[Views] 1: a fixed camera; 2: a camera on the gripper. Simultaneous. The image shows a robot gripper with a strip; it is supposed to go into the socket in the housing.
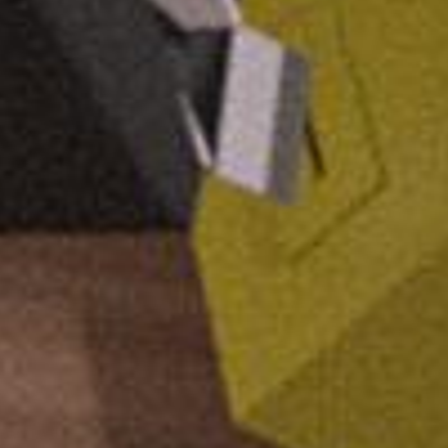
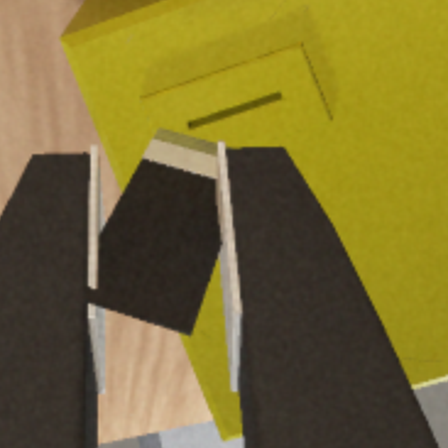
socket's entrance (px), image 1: (304, 121)
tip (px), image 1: (301, 133)
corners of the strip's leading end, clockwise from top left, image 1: (308, 61), (313, 60), (294, 206), (290, 207)
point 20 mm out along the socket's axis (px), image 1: (143, 30)
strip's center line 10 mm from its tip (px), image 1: (224, 98)
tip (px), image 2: (204, 141)
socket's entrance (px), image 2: (234, 111)
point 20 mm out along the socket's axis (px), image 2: (229, 166)
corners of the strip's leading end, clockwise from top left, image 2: (159, 127), (252, 153), (251, 156), (158, 130)
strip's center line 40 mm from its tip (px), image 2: (136, 294)
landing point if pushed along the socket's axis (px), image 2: (206, 133)
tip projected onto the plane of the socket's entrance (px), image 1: (328, 147)
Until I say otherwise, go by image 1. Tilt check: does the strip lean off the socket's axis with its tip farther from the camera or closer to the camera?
farther
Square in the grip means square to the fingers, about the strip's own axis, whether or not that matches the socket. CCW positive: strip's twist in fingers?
-12°
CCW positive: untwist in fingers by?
+12°
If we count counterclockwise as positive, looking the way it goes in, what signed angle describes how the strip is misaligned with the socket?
-32°
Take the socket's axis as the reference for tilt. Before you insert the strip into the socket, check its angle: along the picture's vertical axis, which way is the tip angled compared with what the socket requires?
Up
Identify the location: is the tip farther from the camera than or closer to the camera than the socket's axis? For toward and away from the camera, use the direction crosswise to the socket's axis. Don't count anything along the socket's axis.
closer
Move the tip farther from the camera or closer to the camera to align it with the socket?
farther
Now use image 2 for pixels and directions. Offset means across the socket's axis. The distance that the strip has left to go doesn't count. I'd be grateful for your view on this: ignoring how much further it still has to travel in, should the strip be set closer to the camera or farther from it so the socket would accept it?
closer
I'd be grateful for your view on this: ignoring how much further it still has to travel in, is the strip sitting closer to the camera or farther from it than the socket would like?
farther
